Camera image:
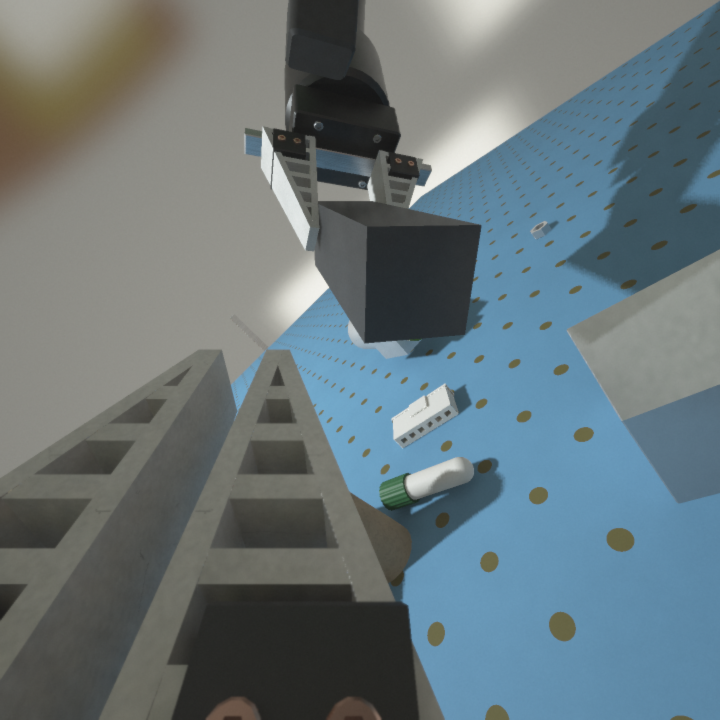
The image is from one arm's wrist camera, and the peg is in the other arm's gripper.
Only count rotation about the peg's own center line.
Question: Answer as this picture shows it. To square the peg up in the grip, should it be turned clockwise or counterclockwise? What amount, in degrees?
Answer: Clockwise, 8°
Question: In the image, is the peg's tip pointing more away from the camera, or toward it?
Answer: Toward
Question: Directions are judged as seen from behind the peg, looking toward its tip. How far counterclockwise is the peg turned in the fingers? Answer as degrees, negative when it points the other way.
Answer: -8
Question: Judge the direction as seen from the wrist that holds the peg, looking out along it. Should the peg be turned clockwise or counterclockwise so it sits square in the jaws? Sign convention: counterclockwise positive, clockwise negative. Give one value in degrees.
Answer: 8
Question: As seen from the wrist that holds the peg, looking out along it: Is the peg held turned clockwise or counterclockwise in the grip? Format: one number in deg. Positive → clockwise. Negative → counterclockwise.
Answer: 8
